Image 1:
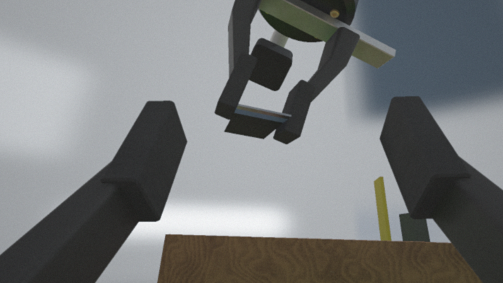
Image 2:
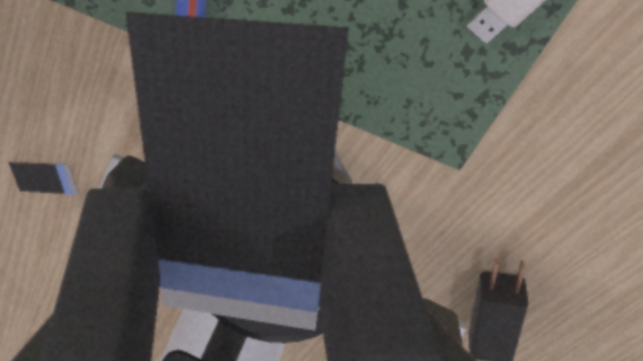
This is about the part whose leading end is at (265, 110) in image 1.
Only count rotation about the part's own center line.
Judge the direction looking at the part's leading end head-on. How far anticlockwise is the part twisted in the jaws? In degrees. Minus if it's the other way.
+13

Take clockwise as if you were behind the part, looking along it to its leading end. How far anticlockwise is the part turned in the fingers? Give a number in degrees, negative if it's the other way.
-13

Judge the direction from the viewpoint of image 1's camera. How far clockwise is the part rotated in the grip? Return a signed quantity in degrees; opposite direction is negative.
-13
